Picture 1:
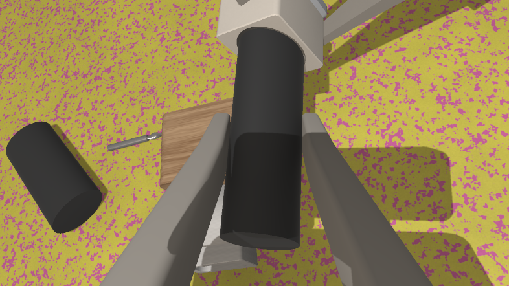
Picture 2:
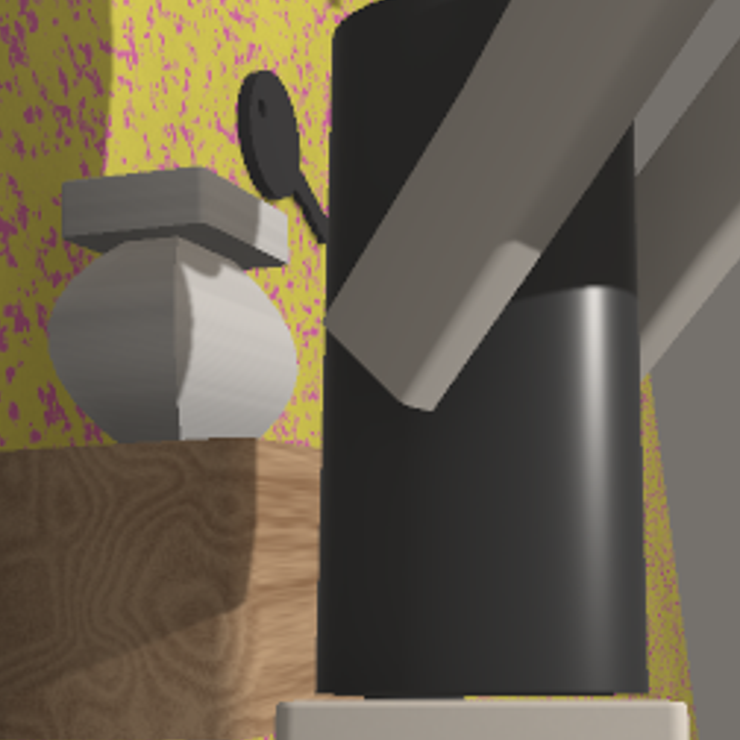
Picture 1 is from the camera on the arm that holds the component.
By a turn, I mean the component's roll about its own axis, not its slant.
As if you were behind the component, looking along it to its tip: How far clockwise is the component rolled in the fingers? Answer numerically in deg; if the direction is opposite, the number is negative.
-25.6
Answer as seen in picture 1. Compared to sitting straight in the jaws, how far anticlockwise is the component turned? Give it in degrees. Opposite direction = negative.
25.6
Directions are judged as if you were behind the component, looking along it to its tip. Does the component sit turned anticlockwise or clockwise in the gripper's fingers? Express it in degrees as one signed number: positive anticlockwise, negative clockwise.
25.6
